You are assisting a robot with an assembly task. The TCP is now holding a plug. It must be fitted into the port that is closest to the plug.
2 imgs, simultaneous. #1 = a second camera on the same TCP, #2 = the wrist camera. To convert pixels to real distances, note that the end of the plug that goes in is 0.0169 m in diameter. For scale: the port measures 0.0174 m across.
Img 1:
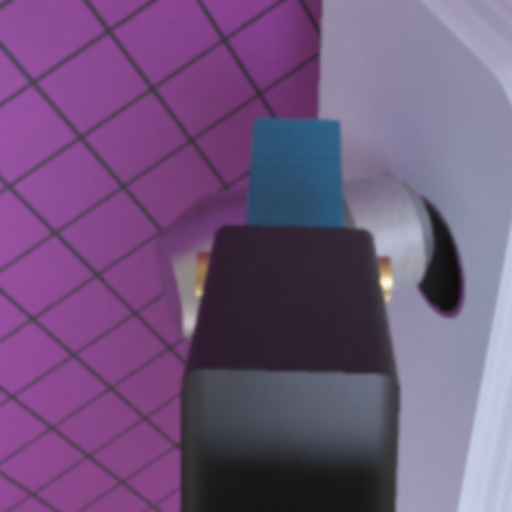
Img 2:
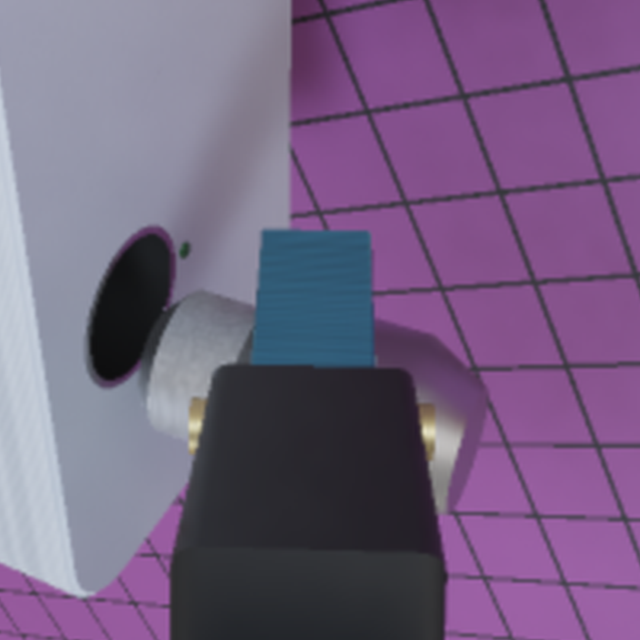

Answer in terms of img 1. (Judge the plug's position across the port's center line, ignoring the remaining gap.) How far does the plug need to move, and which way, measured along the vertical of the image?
5 mm toward the bottom
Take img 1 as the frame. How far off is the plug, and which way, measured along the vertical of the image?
5 mm toward the top
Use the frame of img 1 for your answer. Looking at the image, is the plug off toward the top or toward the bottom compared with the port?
It's off toward the top of the image.
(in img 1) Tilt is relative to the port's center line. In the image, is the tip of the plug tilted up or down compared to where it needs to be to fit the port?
down
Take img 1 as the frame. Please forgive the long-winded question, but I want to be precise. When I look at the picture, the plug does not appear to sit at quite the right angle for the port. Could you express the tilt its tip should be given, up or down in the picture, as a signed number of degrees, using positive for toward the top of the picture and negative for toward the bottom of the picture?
+3°
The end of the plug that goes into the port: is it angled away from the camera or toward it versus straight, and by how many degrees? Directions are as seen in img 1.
Toward the camera, 2°
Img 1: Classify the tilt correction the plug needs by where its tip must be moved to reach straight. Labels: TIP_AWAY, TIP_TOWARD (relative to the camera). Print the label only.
TIP_AWAY
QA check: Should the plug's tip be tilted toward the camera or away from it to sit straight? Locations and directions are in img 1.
The tip should be tilted 2° away from the camera.
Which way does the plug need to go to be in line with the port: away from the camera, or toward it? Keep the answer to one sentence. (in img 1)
It needs to go away from the camera.
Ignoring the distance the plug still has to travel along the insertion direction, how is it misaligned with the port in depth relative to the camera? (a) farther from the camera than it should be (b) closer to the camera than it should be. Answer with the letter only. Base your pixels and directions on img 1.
b
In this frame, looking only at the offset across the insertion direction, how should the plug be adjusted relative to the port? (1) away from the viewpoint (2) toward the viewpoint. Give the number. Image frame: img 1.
1
